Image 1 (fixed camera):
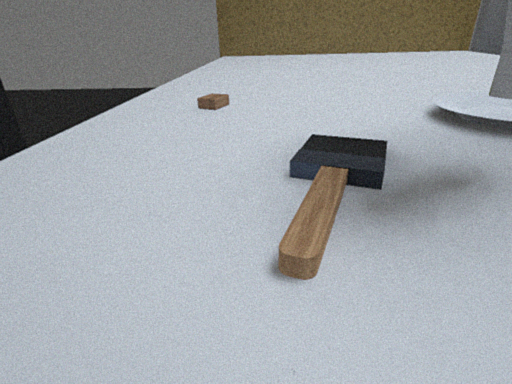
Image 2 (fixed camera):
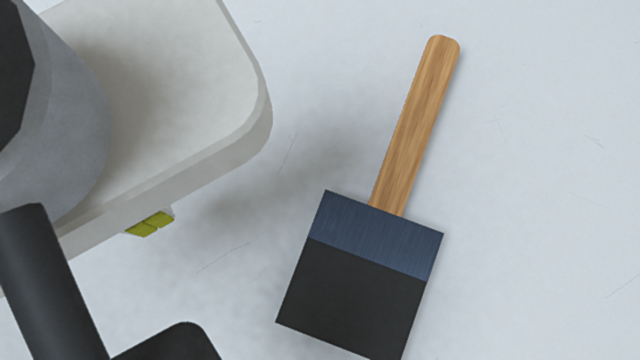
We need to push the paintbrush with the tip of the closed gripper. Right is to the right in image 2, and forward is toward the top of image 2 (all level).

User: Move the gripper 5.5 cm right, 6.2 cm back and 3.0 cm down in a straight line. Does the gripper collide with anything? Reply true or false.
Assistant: false
